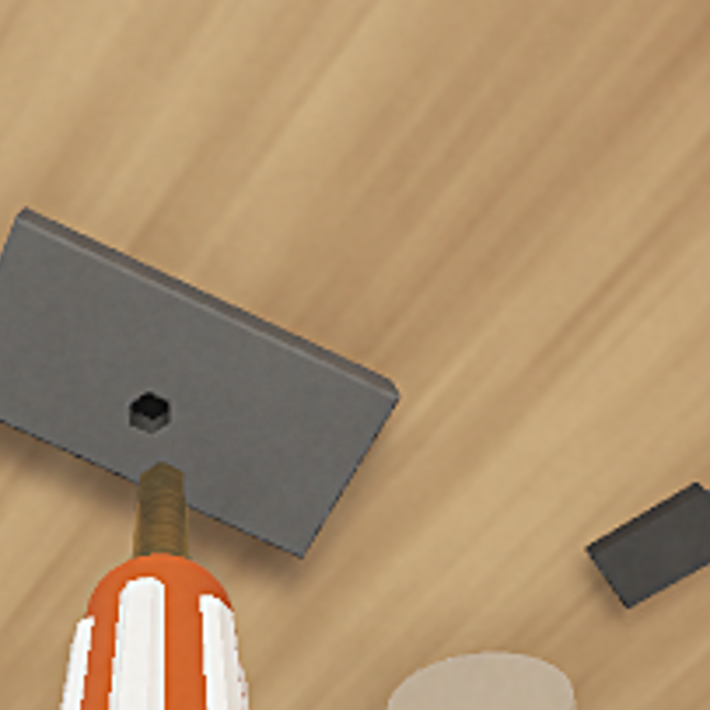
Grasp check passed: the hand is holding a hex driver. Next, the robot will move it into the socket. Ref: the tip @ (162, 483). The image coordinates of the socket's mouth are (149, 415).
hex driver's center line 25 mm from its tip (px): (160, 559)
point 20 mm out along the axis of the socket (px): (144, 462)
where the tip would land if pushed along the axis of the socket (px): (167, 423)
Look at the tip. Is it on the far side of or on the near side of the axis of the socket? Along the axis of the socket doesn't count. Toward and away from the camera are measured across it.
far side
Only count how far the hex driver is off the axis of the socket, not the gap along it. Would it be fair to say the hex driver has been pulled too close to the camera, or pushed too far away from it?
pushed
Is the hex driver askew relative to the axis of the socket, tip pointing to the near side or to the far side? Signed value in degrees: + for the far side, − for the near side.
2.5
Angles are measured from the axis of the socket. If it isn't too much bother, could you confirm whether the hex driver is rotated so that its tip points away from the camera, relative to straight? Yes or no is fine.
Yes
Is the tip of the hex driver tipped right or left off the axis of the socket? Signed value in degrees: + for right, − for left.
-0.9
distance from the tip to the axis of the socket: 3 mm
